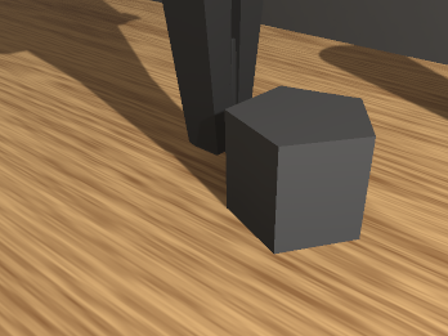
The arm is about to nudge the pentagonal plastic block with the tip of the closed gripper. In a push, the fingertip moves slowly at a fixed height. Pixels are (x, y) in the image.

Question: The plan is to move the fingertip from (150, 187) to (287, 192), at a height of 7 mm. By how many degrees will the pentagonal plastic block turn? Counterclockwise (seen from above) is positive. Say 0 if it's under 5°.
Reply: 0

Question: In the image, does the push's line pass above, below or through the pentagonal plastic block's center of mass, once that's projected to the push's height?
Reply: Through it

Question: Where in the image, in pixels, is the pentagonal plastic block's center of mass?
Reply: (300, 164)

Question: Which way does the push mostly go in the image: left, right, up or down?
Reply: right
